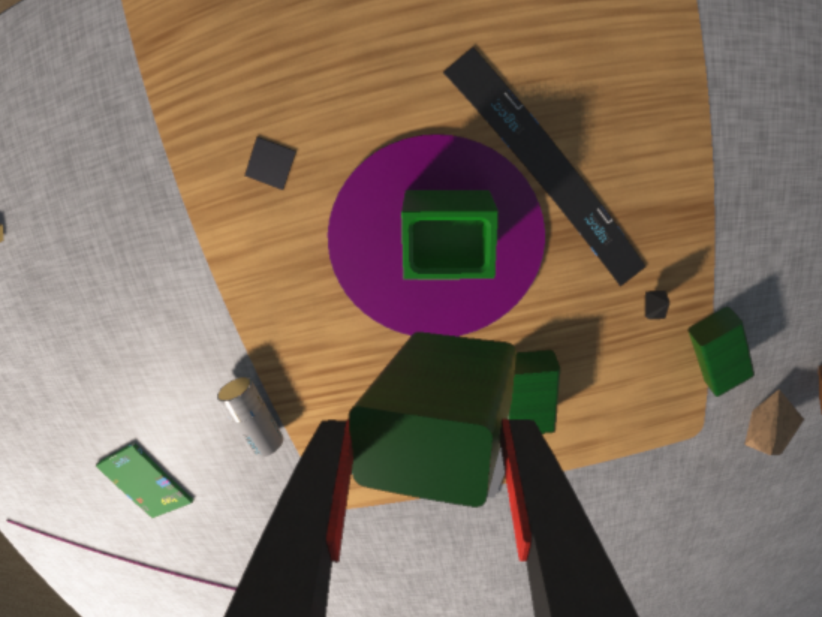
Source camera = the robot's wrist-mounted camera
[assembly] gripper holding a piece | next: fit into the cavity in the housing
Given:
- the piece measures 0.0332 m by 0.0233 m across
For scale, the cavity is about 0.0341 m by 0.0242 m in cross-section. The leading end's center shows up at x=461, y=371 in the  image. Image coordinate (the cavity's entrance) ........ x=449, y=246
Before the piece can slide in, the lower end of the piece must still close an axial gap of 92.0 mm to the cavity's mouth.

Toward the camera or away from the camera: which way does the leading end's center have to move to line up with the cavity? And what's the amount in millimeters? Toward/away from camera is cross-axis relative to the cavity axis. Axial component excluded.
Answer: toward, 6 mm
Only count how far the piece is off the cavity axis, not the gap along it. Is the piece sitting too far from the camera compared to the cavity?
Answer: Yes
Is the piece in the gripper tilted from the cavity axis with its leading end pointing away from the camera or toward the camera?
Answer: away
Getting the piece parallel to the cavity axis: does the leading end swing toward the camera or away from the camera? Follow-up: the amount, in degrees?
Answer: toward, 12°
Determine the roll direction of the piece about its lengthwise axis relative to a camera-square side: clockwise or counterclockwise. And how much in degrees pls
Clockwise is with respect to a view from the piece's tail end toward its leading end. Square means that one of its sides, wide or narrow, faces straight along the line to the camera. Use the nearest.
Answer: counterclockwise, 21°
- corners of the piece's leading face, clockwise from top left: x=410, y=330, x=517, y=342, x=510, y=410, x=409, y=396
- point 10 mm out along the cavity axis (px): x=450, y=254
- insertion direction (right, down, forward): [-0.05, -0.47, 0.88]
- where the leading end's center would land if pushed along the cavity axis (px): x=449, y=257
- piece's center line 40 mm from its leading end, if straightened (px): x=469, y=462
